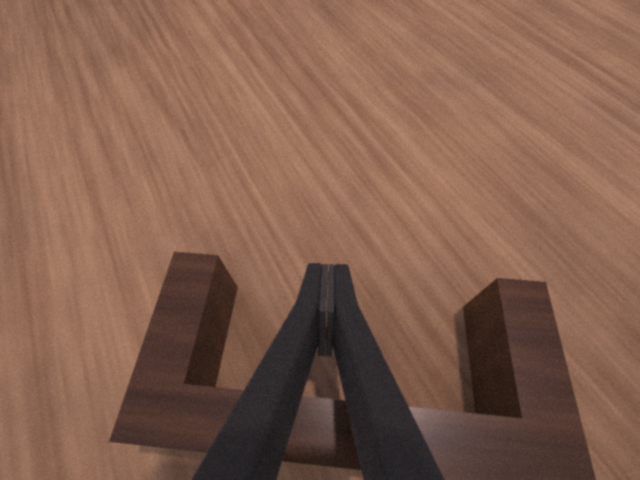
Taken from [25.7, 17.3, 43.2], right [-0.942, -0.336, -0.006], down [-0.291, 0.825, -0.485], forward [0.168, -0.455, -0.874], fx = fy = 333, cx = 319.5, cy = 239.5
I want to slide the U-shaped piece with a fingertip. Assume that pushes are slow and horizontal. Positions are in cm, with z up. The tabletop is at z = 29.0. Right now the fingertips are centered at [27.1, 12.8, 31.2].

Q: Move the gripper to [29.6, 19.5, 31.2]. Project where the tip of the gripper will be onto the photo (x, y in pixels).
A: [177, 452]

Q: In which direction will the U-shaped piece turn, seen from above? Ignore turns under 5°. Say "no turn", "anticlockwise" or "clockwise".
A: anticlockwise

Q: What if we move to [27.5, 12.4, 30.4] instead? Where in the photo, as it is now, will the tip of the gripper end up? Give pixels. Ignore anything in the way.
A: [319, 280]

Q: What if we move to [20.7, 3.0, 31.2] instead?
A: [516, 148]
